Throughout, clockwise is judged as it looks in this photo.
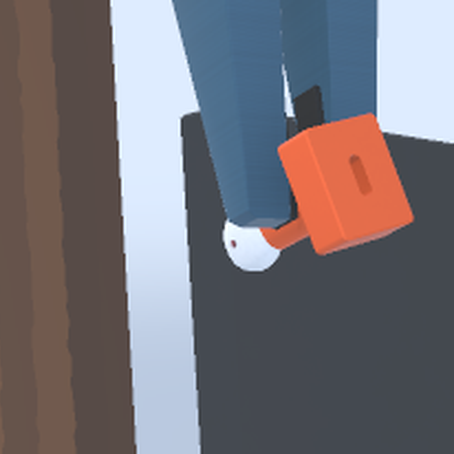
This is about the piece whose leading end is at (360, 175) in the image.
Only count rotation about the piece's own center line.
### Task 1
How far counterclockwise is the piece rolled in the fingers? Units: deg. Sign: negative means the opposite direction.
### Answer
15.5
